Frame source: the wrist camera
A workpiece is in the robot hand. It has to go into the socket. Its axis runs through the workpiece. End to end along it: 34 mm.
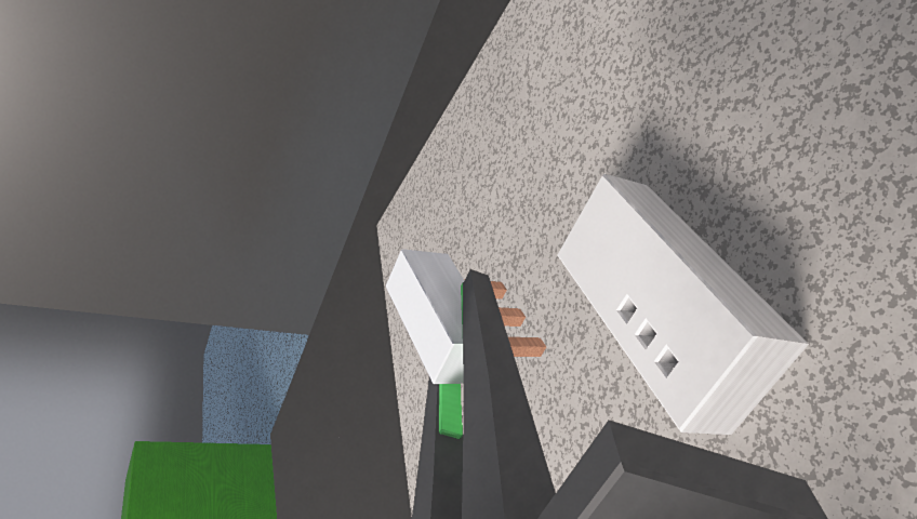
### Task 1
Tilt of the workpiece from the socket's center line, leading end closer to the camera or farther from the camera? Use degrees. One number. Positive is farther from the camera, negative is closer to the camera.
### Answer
5

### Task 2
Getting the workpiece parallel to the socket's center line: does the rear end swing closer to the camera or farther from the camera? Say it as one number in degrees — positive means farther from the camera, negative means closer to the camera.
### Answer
5

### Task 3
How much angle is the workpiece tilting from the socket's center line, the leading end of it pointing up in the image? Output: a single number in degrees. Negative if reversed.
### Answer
4

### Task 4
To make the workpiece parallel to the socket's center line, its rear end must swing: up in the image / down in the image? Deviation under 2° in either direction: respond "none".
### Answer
up

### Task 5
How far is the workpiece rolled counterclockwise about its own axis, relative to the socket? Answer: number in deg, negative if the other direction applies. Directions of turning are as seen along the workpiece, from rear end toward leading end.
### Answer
0

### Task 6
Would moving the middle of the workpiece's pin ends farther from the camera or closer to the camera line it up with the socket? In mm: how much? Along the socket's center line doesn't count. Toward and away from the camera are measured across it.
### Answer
2.1 mm closer
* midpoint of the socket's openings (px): (645, 334)
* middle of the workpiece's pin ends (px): (520, 317)
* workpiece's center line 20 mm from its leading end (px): (460, 314)
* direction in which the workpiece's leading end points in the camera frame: [0.84, 0.09, 0.54]

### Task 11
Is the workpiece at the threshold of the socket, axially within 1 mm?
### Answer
no
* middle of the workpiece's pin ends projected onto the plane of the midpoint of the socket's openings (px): (640, 333)
